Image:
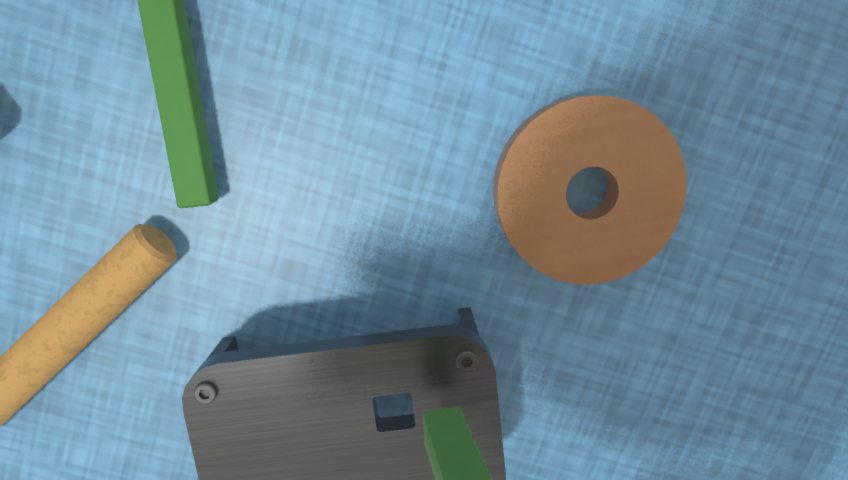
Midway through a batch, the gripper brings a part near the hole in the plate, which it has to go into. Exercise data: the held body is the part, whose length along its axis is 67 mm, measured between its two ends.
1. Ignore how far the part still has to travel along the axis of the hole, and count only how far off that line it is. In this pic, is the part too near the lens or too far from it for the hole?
Too near
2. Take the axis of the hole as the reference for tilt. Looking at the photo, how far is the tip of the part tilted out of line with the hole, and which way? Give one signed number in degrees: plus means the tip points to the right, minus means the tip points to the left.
-7.3°
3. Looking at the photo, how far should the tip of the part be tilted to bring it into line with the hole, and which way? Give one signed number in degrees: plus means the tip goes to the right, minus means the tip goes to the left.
7.3°
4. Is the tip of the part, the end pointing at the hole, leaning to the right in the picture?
No
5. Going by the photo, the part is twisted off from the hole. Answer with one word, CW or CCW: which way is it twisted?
CW
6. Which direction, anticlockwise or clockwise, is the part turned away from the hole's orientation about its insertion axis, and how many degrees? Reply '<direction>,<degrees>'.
clockwise,3.3
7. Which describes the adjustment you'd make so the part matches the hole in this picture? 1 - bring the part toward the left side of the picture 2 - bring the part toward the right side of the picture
1
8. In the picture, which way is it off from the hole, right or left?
right
